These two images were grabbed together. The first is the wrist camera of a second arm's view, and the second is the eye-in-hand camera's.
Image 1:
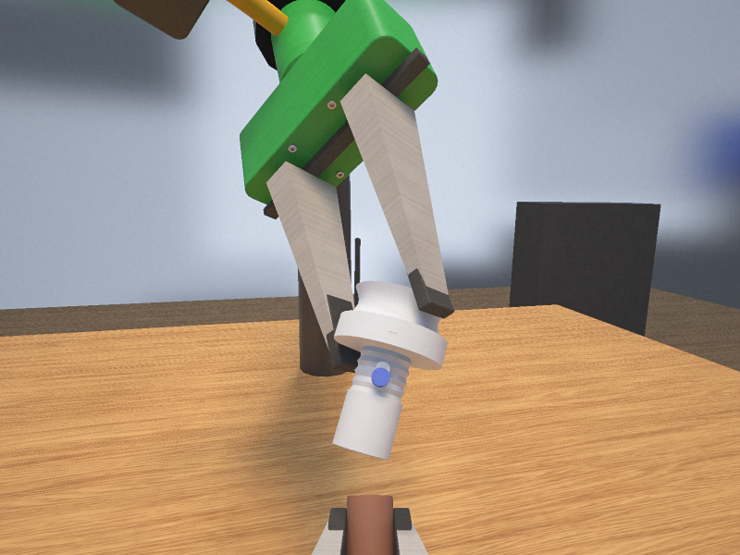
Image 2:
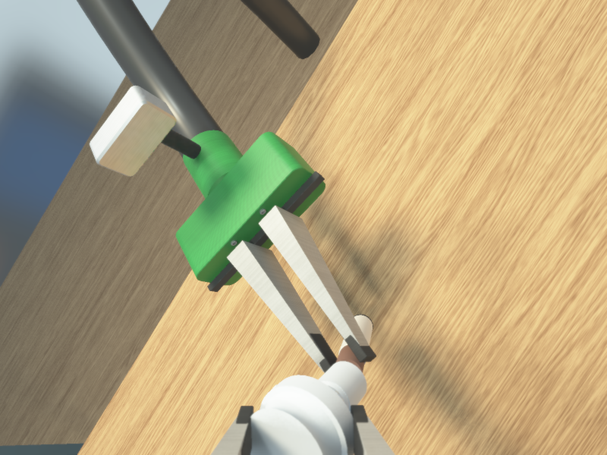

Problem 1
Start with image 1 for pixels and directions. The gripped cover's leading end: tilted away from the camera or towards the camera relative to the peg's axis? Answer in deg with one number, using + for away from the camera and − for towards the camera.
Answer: 9.6

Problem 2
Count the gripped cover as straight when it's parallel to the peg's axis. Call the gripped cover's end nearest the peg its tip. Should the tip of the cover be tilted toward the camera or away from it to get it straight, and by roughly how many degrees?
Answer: Toward the camera, 9.6°

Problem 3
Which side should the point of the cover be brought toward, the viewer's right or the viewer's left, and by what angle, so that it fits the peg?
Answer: The viewer's right, 15.7°

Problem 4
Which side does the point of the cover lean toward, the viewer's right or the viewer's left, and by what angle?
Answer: The viewer's left, 15.7°
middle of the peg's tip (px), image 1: (369, 496)
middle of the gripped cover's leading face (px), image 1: (360, 451)
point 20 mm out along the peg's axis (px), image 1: (369, 441)
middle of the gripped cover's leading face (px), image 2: (347, 380)
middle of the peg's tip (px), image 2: (347, 373)
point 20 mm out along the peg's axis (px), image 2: (342, 389)
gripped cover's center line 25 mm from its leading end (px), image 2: (326, 404)
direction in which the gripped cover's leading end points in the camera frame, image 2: [0.52, -0.16, 0.84]
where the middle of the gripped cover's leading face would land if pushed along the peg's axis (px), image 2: (351, 368)
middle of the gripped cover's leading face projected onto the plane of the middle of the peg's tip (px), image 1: (360, 496)

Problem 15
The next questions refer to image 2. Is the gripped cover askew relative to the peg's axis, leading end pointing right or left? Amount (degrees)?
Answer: 15.8° right
